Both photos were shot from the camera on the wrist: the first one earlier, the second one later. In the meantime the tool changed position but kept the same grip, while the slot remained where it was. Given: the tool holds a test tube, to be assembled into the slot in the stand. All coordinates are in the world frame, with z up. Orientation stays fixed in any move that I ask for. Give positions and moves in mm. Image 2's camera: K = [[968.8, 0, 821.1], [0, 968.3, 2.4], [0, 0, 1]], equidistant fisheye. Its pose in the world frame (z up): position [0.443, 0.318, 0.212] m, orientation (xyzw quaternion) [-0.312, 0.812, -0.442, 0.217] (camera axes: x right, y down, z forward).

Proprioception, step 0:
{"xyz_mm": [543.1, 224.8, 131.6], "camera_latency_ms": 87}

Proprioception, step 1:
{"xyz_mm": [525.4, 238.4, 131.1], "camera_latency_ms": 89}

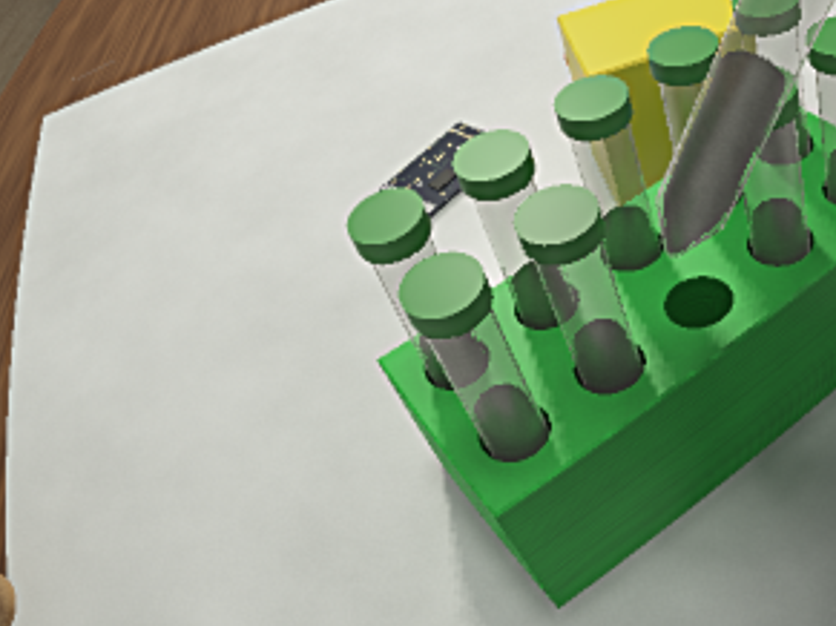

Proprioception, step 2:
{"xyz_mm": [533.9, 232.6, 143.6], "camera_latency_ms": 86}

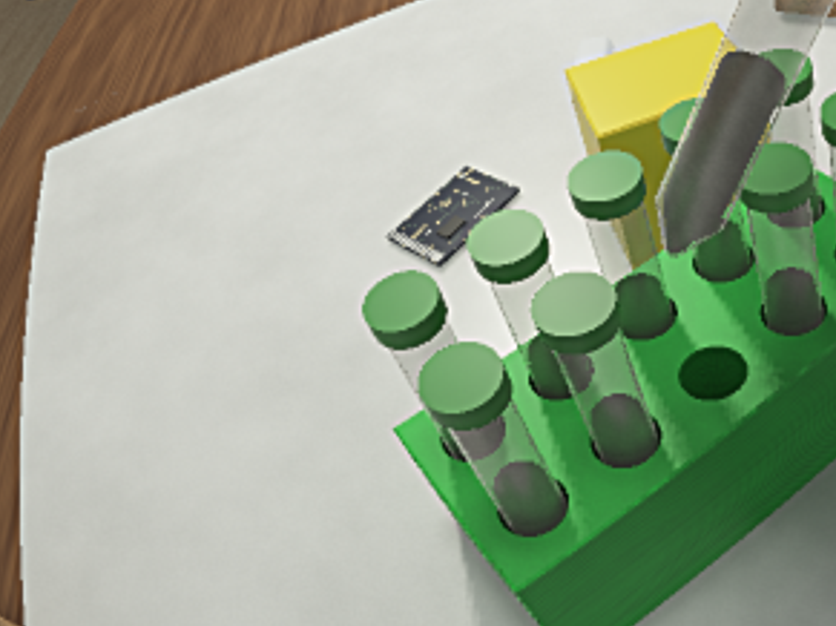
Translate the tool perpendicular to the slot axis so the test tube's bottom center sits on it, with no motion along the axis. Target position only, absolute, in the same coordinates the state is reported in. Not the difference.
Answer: [536.2, 229.2, 143.6]
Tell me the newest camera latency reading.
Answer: 86 ms
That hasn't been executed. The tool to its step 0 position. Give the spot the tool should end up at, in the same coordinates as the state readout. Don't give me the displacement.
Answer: [543.1, 224.8, 131.6]
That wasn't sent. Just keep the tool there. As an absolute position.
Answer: [533.9, 232.6, 143.6]
